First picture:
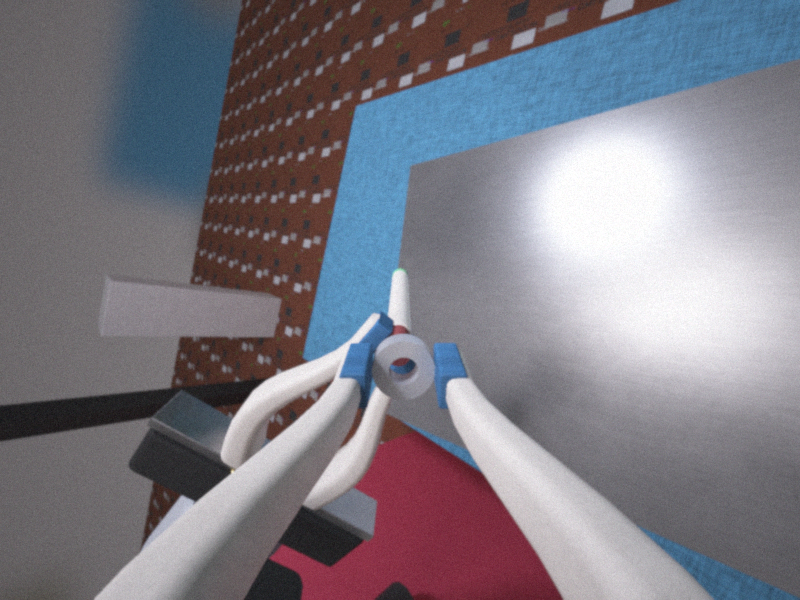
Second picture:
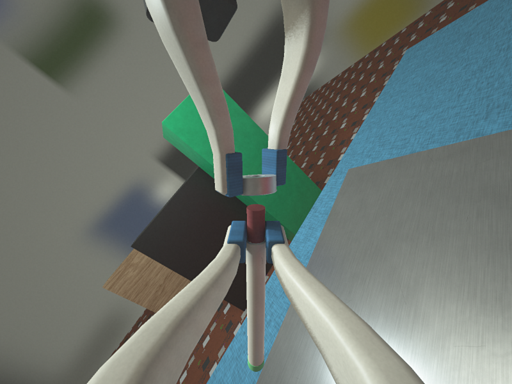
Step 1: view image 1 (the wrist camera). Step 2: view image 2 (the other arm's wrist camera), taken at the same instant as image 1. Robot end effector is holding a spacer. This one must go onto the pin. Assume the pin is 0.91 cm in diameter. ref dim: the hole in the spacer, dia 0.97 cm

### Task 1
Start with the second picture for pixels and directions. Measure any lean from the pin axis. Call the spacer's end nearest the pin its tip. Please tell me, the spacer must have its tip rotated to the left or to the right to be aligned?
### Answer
To the left.
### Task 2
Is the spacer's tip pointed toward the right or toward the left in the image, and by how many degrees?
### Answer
Toward the right, 3.1°
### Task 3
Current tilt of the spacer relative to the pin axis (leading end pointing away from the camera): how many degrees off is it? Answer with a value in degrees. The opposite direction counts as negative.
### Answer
-7.9
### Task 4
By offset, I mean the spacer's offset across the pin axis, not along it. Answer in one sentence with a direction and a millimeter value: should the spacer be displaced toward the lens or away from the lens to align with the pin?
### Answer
It should be displaced 2.6 mm toward the lens.
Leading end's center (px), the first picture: [402, 361]
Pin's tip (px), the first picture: [397, 355]
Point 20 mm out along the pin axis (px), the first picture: [396, 389]
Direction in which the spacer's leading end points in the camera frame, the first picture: [-0.04, -0.21, 0.98]
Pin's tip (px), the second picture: [256, 207]
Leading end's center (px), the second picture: [256, 192]
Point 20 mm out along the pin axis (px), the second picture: [256, 167]
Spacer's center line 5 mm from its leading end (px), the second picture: [255, 182]
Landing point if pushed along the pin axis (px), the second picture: [256, 205]
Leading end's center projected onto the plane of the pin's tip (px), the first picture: [402, 351]
